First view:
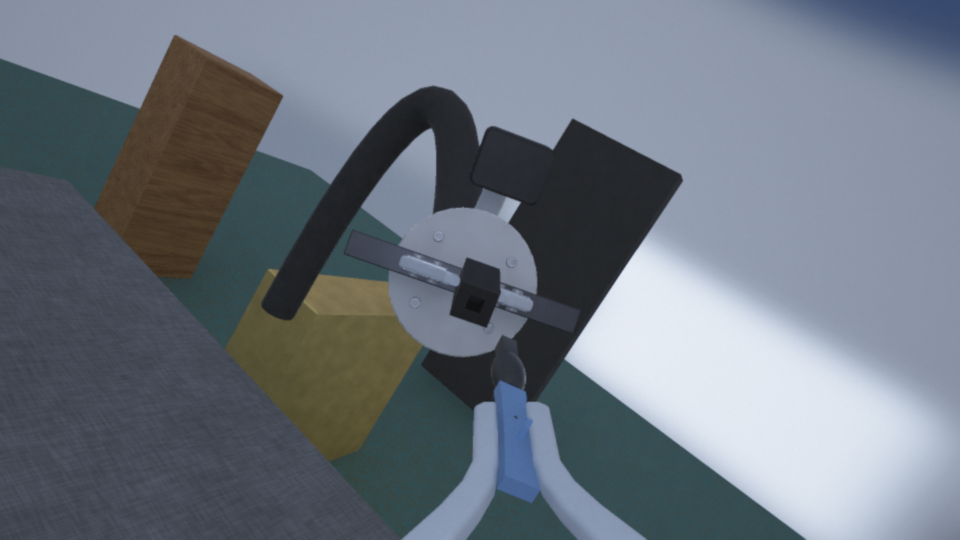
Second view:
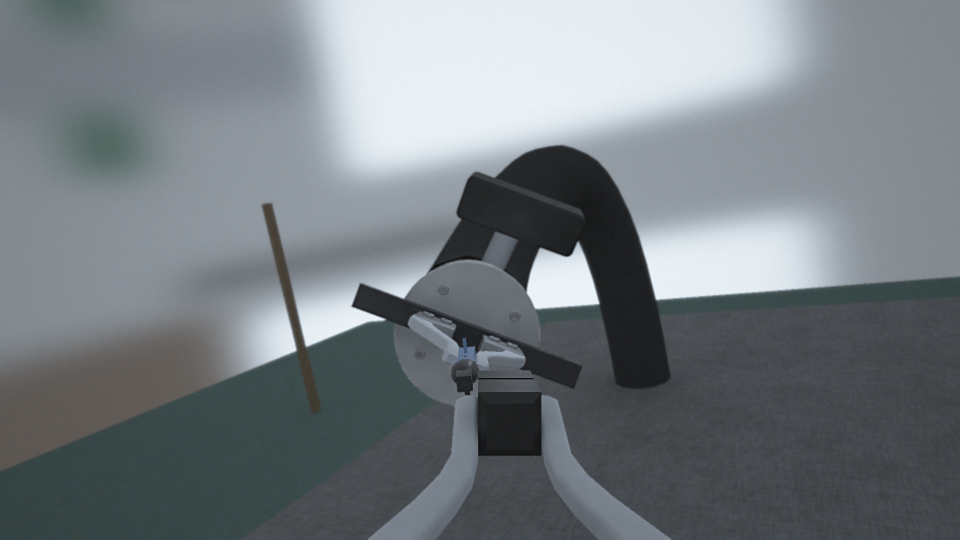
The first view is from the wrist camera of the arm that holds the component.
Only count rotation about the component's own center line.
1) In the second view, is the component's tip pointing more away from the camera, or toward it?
toward
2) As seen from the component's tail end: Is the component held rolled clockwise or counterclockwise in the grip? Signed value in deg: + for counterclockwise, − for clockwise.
-26
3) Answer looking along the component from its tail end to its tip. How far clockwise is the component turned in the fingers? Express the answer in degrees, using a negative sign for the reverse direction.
26
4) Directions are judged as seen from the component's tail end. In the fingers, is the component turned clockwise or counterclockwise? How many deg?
26° clockwise
